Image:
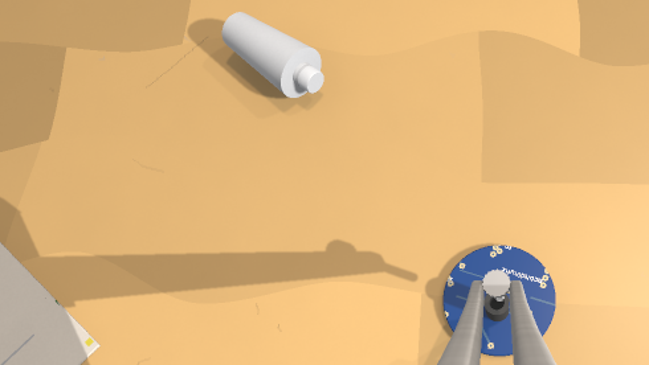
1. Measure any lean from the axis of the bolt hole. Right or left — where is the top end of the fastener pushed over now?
It is pushed over to the left.
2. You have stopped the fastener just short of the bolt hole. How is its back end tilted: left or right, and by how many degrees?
Left, 2°
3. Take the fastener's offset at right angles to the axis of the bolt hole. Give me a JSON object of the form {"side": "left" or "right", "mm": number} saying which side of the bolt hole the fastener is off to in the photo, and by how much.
{"side": "right", "mm": 0.9}
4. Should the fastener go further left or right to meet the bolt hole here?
left
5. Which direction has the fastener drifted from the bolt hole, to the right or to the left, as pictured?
It has drifted to the right.
